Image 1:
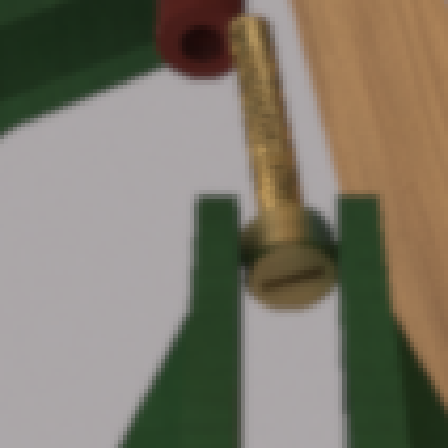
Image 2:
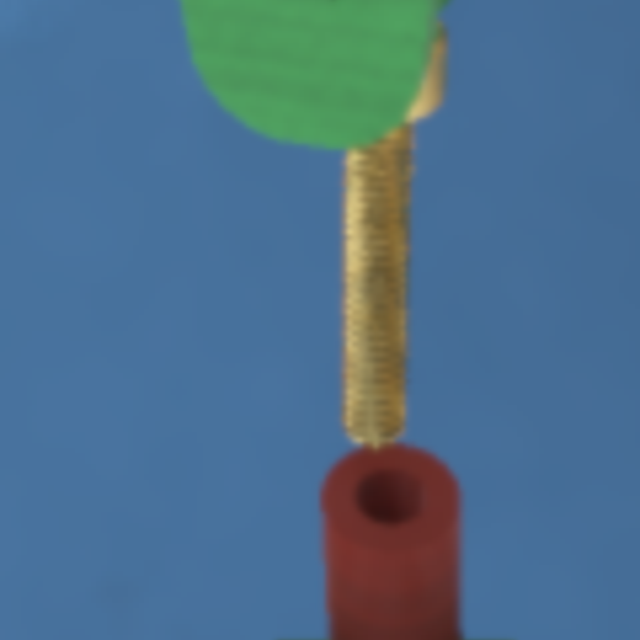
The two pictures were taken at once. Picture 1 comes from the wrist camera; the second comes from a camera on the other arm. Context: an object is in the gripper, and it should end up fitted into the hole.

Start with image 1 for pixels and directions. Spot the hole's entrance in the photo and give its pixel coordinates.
(202, 44)
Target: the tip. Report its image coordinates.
(251, 29)
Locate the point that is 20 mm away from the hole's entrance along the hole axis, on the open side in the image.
(194, 268)
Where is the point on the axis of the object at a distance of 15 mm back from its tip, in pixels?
(278, 193)
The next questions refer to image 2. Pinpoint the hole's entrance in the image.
(390, 496)
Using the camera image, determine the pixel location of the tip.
(373, 426)
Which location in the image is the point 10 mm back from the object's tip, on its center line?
(377, 251)
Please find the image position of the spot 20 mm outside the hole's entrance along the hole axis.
(380, 158)
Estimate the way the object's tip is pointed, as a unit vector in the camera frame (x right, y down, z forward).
[0.03, 0.90, 0.43]
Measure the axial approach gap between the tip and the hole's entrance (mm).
0.5
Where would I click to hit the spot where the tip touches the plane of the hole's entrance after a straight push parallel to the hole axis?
(374, 433)
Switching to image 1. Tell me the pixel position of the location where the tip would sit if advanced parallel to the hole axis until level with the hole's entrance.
(251, 25)
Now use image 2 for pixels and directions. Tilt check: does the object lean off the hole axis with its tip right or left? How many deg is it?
2° left
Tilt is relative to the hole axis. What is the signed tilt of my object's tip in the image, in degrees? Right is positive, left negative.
-2°
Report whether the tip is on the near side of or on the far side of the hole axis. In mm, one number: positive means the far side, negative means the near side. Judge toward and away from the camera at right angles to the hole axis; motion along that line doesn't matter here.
3.7
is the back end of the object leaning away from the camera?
yes
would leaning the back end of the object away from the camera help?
no
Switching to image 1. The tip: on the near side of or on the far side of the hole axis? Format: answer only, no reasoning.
near side
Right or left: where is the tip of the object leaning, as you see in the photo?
left
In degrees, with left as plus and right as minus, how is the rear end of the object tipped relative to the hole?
-6°
